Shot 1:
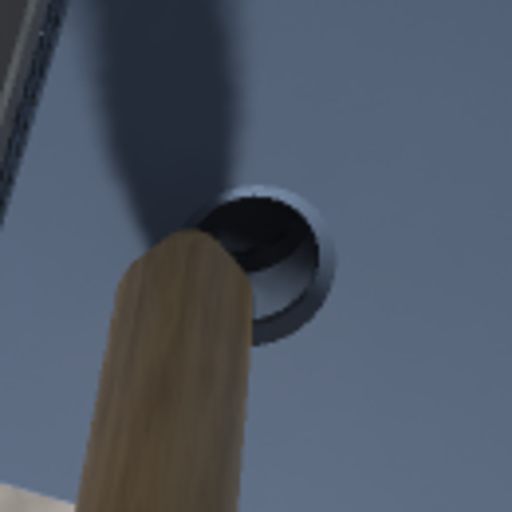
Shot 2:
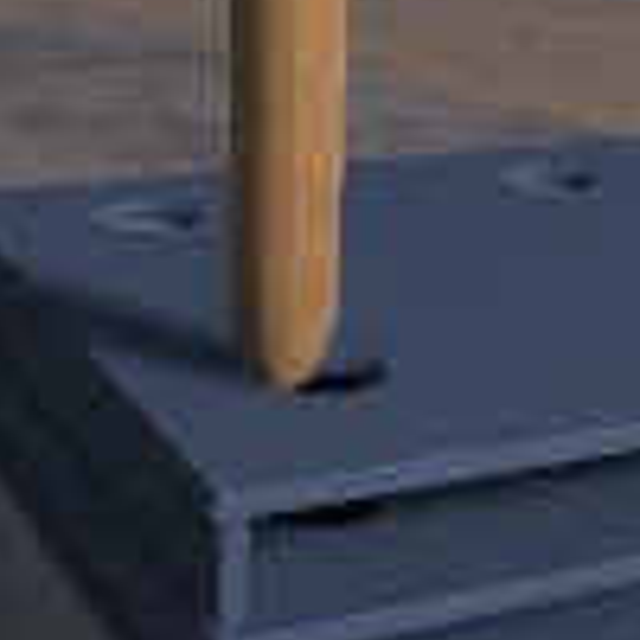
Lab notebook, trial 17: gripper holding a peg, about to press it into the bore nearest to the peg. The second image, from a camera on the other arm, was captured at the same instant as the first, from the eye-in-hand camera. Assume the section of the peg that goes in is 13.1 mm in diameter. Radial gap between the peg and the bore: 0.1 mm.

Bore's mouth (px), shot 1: [251, 268]
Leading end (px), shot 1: [189, 264]
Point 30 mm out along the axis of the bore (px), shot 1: [270, 409]
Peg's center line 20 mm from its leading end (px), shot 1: [174, 375]
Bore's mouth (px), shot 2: [323, 370]
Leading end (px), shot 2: [280, 372]
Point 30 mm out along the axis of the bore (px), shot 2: [327, 141]
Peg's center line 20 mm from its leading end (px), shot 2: [284, 228]
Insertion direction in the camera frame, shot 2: [-0.08, 0.95, 0.30]
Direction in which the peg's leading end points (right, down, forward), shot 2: [-0.11, 0.90, 0.43]
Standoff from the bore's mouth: 0.9 mm
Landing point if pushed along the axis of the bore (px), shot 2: [280, 379]
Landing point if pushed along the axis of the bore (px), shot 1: [189, 261]

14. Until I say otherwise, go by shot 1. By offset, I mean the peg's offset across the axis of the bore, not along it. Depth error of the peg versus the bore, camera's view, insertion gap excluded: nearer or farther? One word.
nearer

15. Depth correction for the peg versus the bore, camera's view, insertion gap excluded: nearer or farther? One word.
farther

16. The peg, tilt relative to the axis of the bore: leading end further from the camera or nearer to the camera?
Nearer

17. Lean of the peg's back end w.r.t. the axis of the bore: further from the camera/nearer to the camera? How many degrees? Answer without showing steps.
6° further

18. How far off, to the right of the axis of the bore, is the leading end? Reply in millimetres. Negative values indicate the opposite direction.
-5.9

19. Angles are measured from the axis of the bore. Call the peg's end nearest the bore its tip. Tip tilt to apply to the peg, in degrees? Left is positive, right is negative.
+6°

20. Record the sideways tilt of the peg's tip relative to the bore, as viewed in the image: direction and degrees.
Right, 6°
